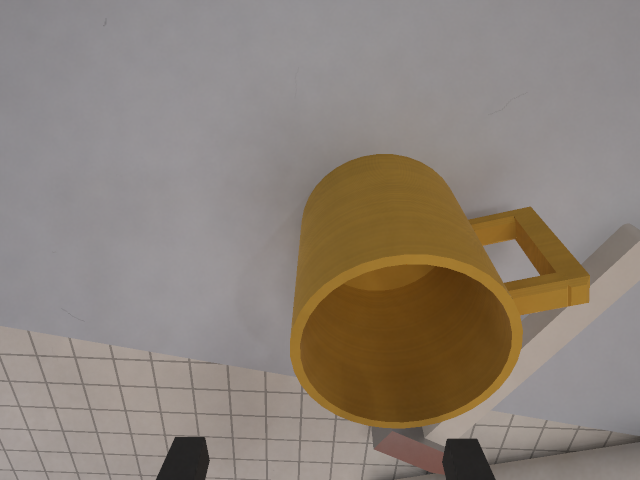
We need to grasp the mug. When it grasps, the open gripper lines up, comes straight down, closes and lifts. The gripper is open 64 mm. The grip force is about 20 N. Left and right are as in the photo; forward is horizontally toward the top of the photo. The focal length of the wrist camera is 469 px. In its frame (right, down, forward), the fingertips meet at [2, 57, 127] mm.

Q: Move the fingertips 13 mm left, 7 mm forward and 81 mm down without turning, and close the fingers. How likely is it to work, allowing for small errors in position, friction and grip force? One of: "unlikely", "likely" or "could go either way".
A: likely

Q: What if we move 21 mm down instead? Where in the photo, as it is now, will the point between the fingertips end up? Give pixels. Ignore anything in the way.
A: [325, 387]

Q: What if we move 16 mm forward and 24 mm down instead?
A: [325, 343]

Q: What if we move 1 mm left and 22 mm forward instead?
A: [321, 391]

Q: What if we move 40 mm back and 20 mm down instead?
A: [324, 472]

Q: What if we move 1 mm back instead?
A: [325, 453]

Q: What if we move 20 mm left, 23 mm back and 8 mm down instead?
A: [260, 474]
